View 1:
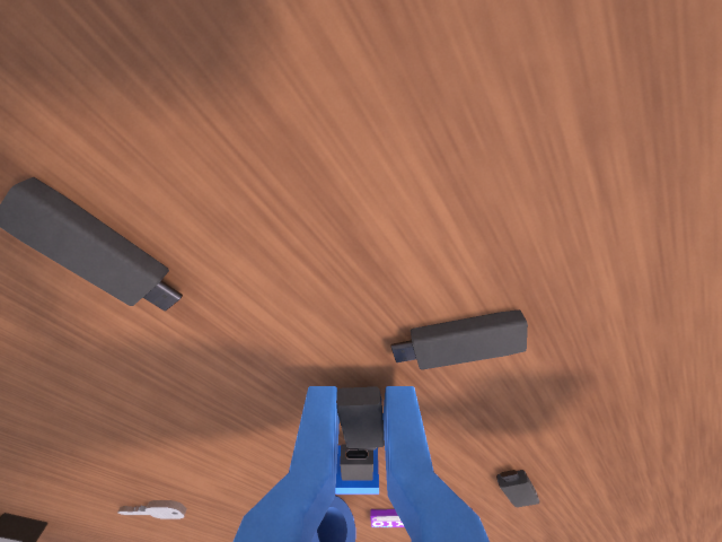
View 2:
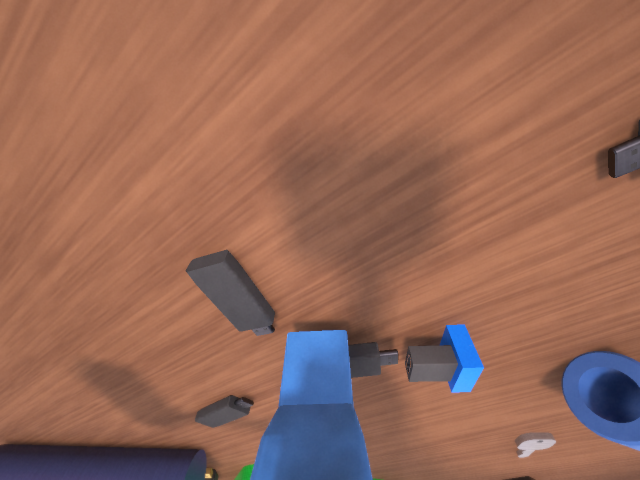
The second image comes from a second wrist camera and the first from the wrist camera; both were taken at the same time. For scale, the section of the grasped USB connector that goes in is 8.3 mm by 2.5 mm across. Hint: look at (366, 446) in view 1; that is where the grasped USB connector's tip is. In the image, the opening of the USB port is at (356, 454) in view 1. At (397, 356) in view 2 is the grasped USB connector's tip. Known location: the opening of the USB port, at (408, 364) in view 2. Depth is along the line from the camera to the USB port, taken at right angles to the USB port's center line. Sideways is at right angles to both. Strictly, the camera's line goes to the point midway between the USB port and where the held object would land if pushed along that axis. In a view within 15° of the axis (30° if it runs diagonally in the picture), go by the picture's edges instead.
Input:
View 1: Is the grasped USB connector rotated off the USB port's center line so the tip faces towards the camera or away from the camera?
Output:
away

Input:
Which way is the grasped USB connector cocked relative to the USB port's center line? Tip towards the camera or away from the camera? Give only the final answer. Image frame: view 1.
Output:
away

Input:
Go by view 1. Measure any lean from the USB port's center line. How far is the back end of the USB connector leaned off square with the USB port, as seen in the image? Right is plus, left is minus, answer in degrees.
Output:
-4°
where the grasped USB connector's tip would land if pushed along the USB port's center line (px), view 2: (409, 356)
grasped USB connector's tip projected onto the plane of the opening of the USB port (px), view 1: (366, 451)
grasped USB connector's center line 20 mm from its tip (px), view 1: (362, 424)

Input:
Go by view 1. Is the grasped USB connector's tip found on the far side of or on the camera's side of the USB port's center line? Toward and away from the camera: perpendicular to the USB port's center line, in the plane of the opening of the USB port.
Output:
far side

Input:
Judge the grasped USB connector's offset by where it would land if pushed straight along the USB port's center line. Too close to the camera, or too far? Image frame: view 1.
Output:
Too far.

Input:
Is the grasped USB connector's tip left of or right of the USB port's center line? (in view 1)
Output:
right
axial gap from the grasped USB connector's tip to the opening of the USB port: 0.0044 m
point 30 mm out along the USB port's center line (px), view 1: (355, 415)
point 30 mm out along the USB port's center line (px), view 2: (330, 365)
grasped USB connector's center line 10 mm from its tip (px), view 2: (371, 359)

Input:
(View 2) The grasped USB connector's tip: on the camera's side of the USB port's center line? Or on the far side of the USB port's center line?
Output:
camera's side
